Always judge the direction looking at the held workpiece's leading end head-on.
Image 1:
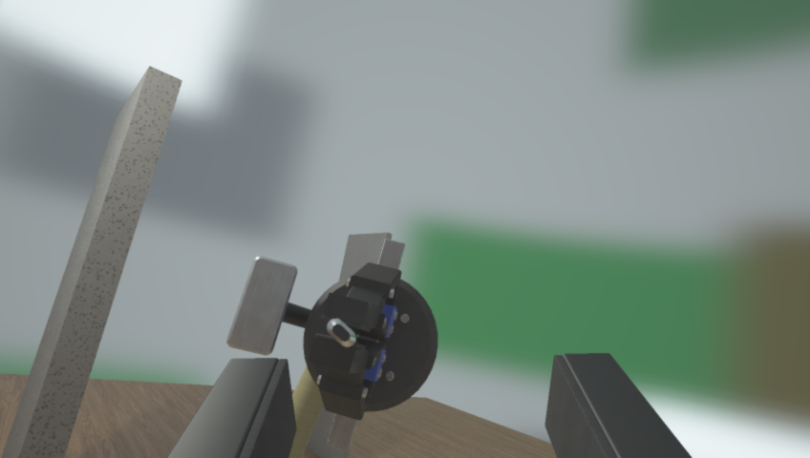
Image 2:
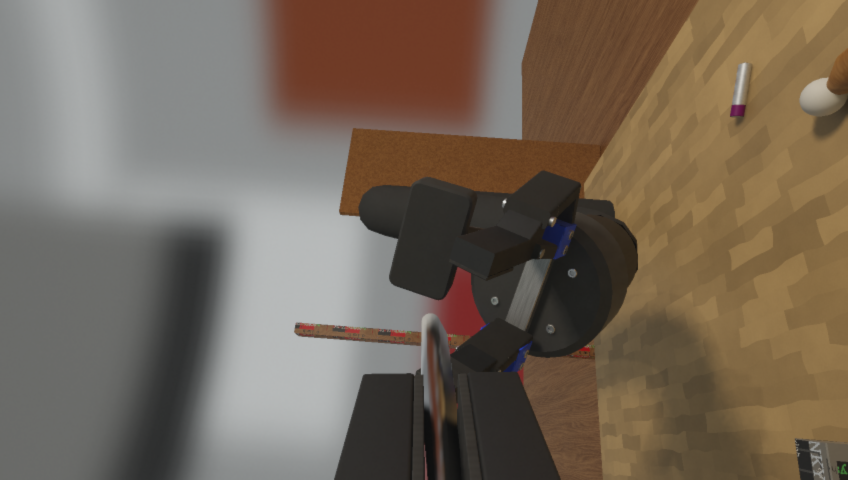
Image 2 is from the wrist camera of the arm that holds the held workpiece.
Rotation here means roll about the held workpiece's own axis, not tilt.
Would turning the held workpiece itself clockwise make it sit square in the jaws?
no
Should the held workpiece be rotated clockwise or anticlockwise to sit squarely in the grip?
anticlockwise
